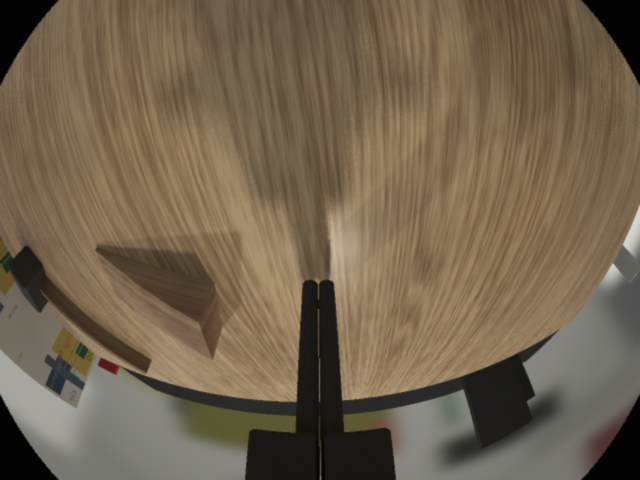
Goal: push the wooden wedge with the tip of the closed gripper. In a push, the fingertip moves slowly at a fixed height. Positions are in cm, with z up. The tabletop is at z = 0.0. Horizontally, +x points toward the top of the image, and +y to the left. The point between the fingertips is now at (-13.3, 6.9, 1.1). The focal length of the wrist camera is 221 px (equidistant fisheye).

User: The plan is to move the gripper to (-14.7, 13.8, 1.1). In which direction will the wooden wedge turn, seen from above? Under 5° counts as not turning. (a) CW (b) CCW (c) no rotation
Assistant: c

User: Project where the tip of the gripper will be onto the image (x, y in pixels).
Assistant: (197, 307)

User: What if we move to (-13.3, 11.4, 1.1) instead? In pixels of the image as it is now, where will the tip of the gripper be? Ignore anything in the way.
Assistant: (228, 293)

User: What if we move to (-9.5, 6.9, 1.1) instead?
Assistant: (317, 225)
